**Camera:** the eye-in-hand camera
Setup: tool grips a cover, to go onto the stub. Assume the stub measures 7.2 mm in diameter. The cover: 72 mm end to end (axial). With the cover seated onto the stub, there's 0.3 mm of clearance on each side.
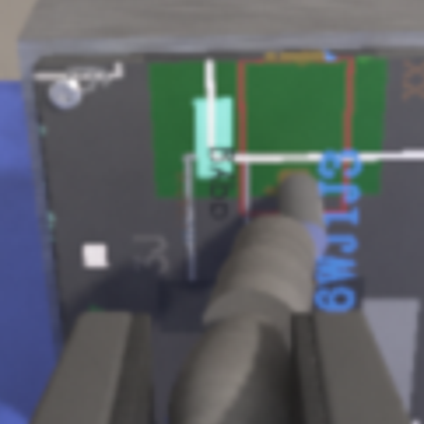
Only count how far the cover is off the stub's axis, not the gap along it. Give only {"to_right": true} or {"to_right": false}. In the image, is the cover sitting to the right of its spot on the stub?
{"to_right": false}
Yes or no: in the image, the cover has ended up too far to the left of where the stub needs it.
Yes
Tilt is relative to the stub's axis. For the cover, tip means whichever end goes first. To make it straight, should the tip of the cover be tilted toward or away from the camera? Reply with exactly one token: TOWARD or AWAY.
TOWARD
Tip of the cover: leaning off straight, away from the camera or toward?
Away
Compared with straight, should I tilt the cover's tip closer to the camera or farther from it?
Closer to the camera.
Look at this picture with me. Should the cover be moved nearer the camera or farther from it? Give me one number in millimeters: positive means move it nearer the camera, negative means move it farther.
-1 mm
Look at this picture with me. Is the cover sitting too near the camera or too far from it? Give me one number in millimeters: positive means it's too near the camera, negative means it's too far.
+1 mm
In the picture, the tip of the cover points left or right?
right
